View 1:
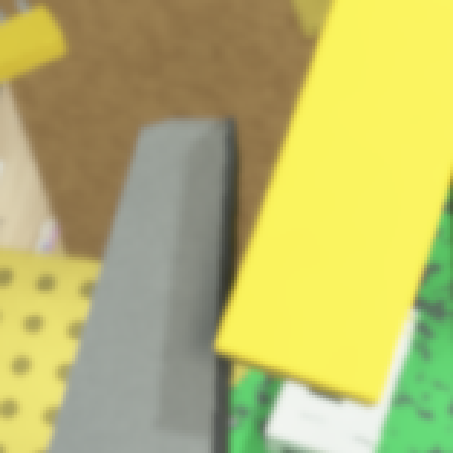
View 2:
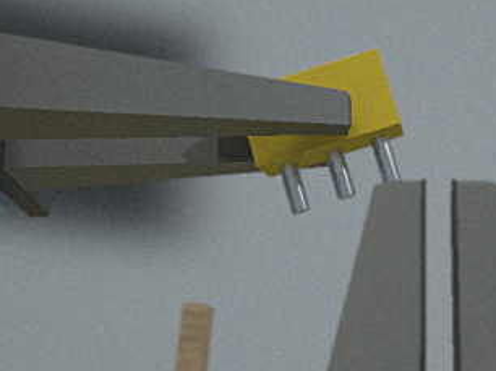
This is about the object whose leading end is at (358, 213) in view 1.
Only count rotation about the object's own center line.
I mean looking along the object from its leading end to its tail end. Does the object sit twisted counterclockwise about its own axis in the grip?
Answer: Yes
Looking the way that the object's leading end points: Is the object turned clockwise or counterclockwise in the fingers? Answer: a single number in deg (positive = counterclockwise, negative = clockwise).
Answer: -18
